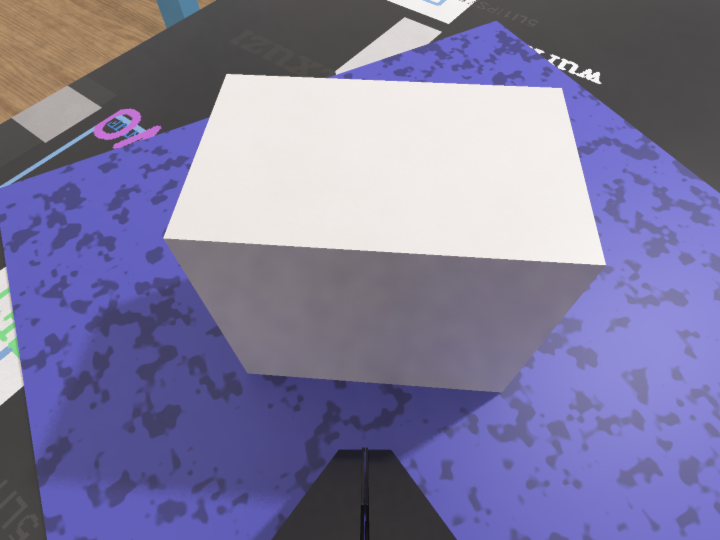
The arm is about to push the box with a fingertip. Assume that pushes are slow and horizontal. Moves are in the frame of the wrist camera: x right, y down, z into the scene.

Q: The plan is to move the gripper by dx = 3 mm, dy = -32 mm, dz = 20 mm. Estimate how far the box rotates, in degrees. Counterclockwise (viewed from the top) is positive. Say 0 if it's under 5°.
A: 0
